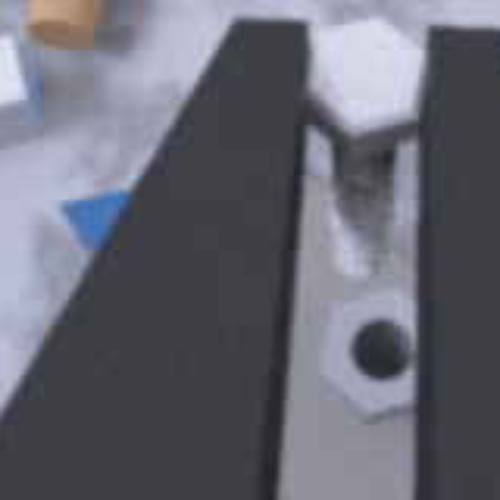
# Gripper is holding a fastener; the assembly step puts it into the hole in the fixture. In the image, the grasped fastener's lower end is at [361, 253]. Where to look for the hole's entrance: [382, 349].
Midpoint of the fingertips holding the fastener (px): [365, 77]
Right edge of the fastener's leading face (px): [389, 252]
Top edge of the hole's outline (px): [381, 318]
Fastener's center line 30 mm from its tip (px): [364, 126]
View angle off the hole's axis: 13 degrees
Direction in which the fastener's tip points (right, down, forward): [0.07, 0.44, 0.90]
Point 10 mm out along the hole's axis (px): [385, 327]
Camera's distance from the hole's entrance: 14.3 cm

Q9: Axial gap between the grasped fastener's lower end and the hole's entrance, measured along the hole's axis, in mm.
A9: Unclear from nearly end-on: roughly 2 to 17 mm. A side view would help.
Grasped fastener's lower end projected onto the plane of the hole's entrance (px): [360, 275]
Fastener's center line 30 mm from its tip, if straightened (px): [367, 146]

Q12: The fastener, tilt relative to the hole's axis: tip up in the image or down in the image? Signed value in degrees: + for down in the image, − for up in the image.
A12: 3

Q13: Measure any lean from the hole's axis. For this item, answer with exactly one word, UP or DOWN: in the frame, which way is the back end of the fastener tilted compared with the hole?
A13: UP

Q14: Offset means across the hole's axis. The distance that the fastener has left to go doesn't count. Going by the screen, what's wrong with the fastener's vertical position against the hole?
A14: It's high
